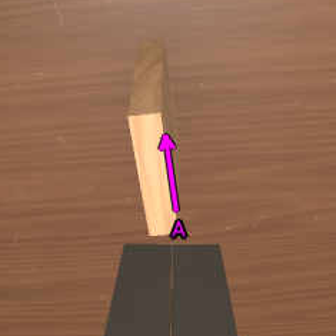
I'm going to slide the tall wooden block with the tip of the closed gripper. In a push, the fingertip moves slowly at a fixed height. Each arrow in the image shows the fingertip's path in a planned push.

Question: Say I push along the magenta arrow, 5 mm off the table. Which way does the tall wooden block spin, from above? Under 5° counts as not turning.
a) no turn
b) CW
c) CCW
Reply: a
